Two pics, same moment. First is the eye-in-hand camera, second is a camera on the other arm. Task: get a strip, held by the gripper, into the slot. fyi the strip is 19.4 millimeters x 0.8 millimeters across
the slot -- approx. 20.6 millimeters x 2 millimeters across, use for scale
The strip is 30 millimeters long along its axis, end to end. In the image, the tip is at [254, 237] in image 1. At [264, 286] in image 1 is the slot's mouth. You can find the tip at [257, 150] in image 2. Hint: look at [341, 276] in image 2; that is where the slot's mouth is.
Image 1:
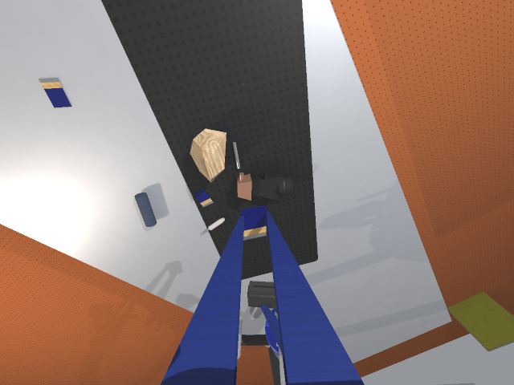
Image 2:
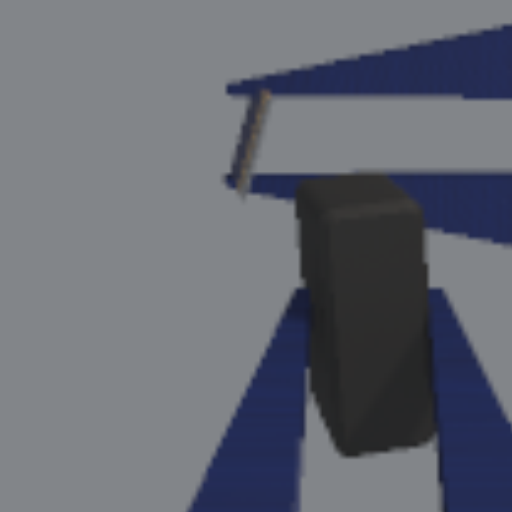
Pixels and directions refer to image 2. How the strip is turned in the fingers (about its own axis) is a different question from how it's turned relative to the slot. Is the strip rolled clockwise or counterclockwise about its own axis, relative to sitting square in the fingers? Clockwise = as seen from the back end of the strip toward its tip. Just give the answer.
Counterclockwise
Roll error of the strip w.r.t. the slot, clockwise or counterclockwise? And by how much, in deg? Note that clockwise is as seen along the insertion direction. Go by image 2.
20° counterclockwise
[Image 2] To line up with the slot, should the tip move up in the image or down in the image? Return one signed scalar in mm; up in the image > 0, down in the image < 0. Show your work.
Tip at [257, 150], slot at [341, 276]
Gap along the axis ≈ 55.7 mm
Pushed straight in, it lands at [308, 226]
Its miss has a component of 51.8 px up in the image
Scale that way ≈ 6.97 px/mm
Offset = 51.8 / 6.97 = 7.4 mm
So: -7.4
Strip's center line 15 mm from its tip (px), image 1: [254, 223]
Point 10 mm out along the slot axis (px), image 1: [264, 279]
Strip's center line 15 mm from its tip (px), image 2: [250, 136]
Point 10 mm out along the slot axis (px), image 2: [328, 256]
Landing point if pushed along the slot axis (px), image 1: [256, 282]
